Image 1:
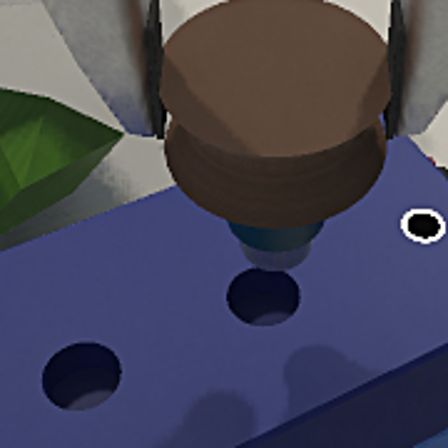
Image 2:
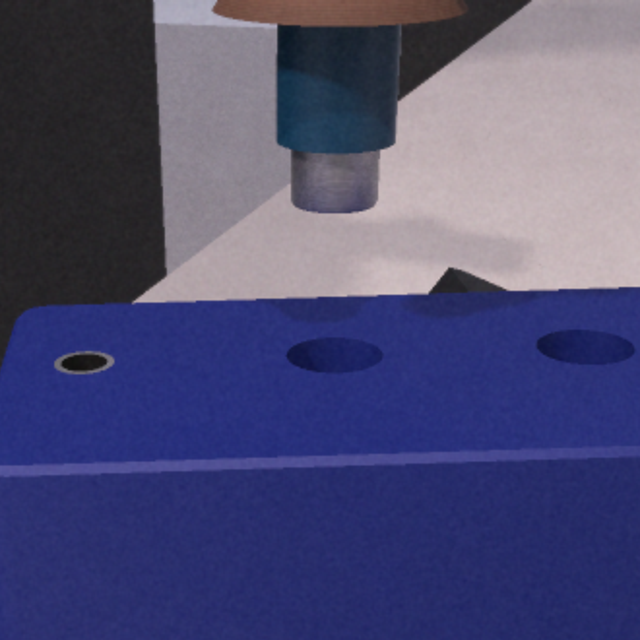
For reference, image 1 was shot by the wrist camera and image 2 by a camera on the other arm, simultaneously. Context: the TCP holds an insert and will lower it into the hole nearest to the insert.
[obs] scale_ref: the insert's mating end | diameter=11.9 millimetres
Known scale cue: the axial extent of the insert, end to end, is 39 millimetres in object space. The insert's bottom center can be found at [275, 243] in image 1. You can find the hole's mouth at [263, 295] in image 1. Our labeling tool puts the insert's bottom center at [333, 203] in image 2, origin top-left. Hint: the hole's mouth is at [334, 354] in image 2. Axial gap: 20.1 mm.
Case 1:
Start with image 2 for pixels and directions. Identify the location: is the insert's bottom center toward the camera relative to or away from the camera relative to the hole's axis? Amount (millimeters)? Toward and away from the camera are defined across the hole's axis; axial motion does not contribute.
4.7 mm away
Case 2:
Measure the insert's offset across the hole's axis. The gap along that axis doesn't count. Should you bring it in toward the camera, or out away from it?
In toward the camera
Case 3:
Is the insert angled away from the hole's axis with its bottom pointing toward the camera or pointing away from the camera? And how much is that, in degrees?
2° toward
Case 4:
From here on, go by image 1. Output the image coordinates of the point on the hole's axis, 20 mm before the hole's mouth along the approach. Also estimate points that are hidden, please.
[262, 224]
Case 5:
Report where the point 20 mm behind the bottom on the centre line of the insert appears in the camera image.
[275, 163]
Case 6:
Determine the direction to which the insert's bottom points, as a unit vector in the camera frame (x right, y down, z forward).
[0.00, 0.68, 0.73]
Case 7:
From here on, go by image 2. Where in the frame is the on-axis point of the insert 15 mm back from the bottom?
[337, 88]
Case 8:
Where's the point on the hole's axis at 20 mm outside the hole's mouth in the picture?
[336, 213]
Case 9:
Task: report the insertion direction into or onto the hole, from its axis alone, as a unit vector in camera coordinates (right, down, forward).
[0.03, 0.86, 0.51]
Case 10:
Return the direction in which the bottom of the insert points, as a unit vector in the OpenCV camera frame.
[0.01, 0.88, 0.48]
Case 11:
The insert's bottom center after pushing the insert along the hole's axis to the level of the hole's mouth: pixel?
[332, 342]
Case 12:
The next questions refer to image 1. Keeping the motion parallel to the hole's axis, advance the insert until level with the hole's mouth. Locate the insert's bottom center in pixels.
[275, 314]
